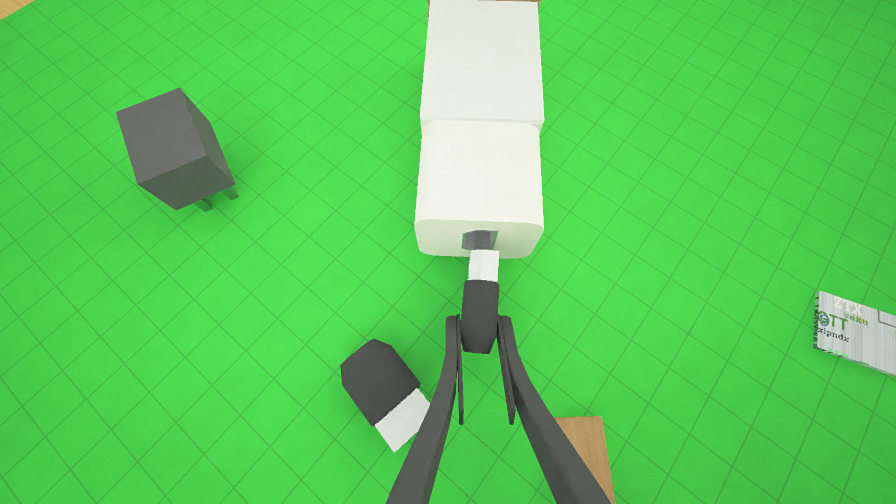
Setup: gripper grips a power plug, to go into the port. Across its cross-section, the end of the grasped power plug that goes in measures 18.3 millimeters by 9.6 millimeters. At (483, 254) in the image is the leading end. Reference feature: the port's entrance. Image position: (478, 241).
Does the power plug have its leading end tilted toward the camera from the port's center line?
Yes
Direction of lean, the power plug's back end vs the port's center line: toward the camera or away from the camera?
Away
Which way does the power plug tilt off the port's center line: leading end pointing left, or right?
Right
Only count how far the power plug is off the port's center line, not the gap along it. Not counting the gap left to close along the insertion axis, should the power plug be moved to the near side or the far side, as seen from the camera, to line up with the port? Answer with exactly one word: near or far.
near
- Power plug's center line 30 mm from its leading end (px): (477, 337)
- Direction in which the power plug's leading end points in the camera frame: [0.09, -0.97, 0.21]
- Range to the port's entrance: 13.7 cm
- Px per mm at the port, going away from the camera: 1.1
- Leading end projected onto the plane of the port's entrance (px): (483, 245)
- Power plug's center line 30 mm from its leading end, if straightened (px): (482, 337)
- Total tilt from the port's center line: 9°
